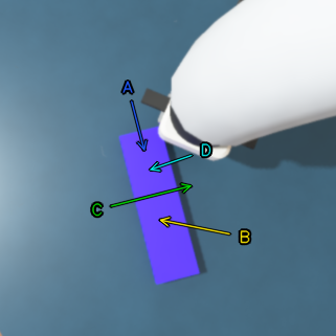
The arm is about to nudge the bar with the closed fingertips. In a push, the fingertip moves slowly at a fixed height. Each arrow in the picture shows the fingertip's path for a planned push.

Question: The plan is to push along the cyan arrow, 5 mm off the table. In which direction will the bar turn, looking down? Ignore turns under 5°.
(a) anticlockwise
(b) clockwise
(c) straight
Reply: a
